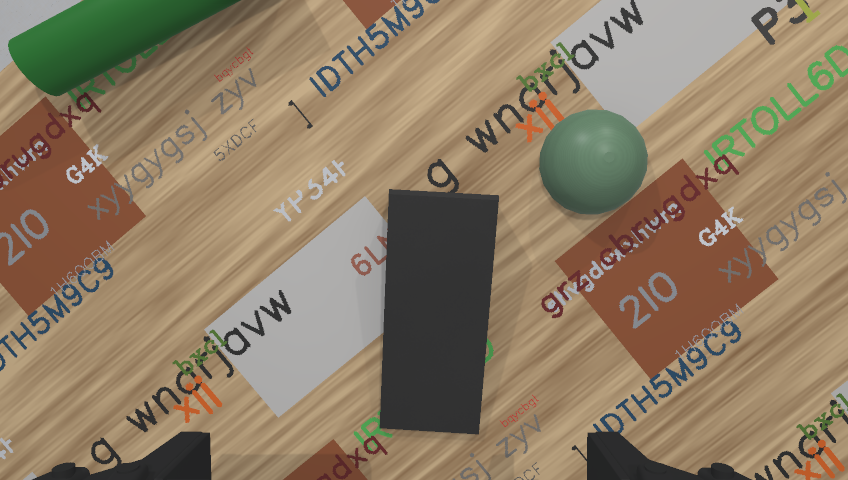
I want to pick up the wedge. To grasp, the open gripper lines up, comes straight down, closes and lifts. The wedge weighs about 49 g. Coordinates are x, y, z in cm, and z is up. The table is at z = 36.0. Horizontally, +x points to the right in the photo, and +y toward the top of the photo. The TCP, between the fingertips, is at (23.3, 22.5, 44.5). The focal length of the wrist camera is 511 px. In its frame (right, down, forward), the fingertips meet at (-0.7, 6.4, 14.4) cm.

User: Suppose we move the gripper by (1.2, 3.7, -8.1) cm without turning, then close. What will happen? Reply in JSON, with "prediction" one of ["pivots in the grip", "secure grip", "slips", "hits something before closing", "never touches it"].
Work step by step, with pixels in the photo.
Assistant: Open fingertips: (316, 292) and (559, 290)
Their height above the table: 0.5 cm
Way in: clear.
The fingers overlap it by 1.0 cm from their tips.
Width at the pads: 4.5 cm
Once gripped, the pads press on it head-on.
Weight: about 49 g
Center of mass: (437, 285), 0.3 cm horizontally from the middle of where it's gripped
The pads can hold that.
Answer: {"prediction": "secure grip"}
